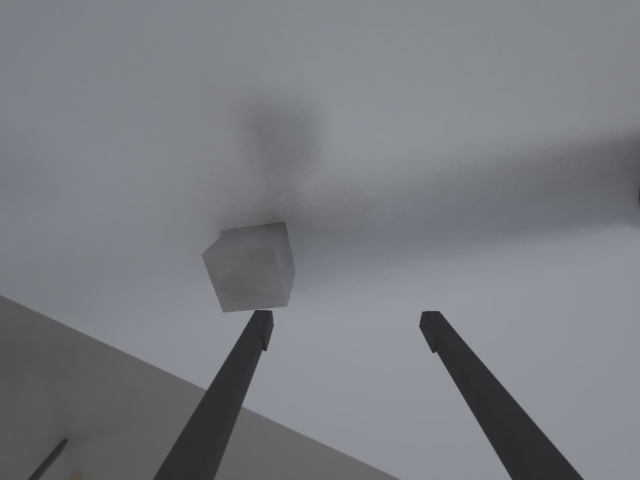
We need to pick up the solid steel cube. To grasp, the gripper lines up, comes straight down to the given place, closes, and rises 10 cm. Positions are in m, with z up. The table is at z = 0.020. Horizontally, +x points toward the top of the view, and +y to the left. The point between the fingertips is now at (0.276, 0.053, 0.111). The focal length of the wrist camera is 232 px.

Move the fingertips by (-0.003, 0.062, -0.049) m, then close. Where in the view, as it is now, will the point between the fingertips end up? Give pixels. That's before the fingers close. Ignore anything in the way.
(252, 271)

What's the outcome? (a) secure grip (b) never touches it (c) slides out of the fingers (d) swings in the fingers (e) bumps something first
a

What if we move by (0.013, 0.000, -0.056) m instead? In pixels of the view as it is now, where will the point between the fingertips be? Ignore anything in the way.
(340, 247)

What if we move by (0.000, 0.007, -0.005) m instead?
(331, 310)

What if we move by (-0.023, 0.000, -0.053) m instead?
(339, 292)

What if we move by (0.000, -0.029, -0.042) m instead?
(384, 274)
